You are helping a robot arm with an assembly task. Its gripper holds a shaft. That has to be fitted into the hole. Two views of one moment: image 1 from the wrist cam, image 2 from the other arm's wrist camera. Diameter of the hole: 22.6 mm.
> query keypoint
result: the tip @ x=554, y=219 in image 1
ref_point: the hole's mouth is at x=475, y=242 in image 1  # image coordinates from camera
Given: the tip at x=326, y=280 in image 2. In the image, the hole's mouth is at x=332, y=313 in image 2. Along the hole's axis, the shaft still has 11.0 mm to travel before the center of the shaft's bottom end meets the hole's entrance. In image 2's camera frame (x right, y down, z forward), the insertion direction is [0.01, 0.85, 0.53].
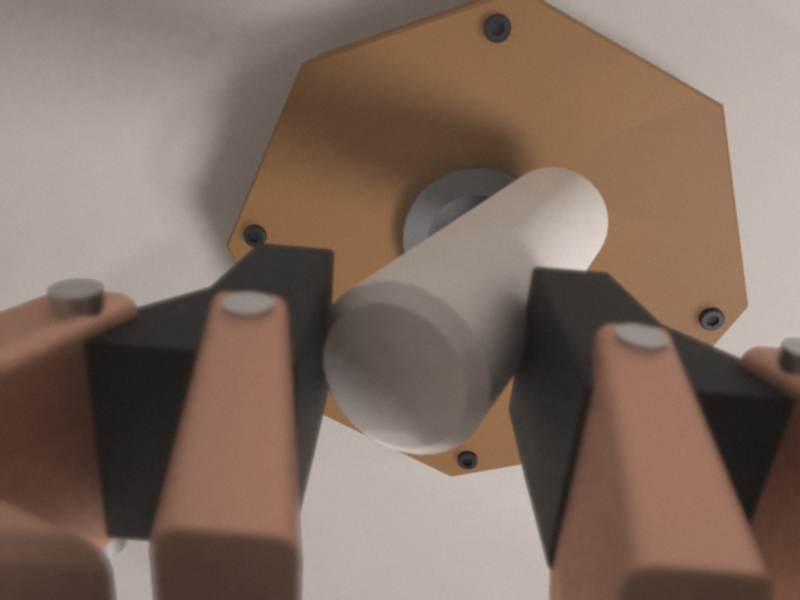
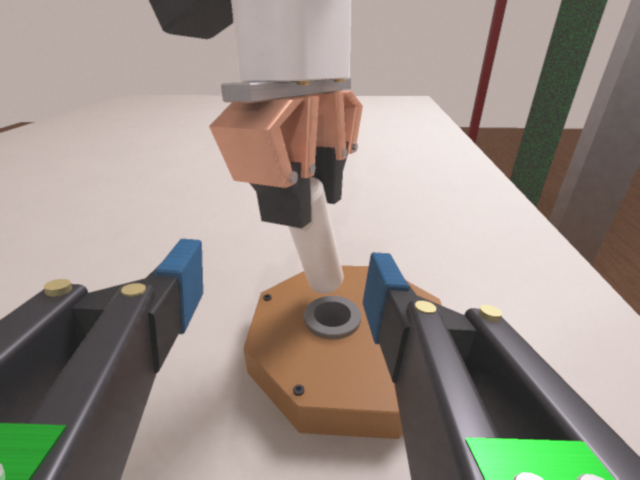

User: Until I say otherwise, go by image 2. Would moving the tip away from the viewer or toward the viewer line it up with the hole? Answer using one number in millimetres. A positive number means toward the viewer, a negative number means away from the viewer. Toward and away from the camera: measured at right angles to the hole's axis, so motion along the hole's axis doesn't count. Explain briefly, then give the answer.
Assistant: Image 2: tip at x=326, y=280, hole at x=332, y=313
Image 1: tip at x=554, y=219, hole at x=475, y=242
Let g be the gap along the axis, d the offset away from image 2's camera, and s the offset to the right in image 2
s ≈ -4.0 mm
In image 2 it looks 20.6 mm out along the axis: 0.74 g + 0.68 d + 0.01 s = 20.6
In image 1 it looks 16.1 mm across the axis (right is positive): 0.94 d + 0.33 s = 16.1
Solving: g = 10.9 mm, d = 18.5 mm
So: 18.5

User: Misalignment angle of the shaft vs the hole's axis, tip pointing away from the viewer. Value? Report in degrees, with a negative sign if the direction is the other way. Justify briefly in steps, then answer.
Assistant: If it were straight, the shaft would be seen about 53° from end-on
It's seen about 37° from end-on
Its back end leans 53 - 37 = 16° toward the viewer, so its tip points away from the viewer
So: 16
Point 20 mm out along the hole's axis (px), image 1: x=473, y=277
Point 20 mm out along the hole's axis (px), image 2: x=332, y=287
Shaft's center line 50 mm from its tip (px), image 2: x=310, y=225
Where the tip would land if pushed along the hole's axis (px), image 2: x=326, y=293
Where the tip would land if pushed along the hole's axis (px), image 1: x=550, y=202
